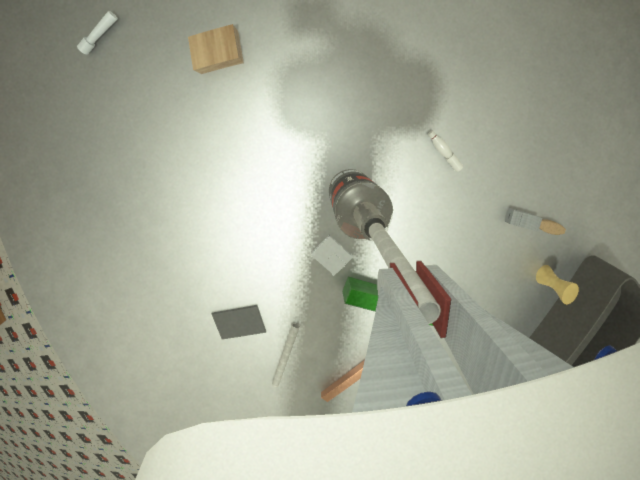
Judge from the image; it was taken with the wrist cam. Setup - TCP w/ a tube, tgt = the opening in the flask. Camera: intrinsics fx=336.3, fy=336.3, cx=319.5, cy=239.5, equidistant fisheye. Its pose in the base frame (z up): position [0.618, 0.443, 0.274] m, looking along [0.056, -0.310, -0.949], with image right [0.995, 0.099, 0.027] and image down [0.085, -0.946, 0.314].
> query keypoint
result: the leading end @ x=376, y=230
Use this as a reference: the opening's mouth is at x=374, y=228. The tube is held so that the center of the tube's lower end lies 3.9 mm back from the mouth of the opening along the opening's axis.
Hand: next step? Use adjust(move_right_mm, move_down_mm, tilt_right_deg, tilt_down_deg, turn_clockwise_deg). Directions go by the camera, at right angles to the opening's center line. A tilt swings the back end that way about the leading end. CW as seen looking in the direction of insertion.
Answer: adjust(0.0, 0.0, 0, 0, 0)

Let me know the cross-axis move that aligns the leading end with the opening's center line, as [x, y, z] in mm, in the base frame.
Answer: [0.0, 0.0, 0.0]

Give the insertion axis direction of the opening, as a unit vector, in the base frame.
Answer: [0.00, 0.00, -1.00]

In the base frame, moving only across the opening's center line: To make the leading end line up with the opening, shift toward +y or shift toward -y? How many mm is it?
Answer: 0.0 mm
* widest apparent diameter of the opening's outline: 22 px
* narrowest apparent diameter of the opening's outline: 20 px
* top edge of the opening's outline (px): x=375, y=217
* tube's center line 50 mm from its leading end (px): x=401, y=270
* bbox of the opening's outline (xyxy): [364, 217, 385, 238]
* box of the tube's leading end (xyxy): [368, 223, 383, 237]
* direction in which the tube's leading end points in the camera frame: [-0.03, -0.31, 0.95]
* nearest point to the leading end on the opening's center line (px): x=376, y=230
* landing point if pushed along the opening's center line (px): x=374, y=228
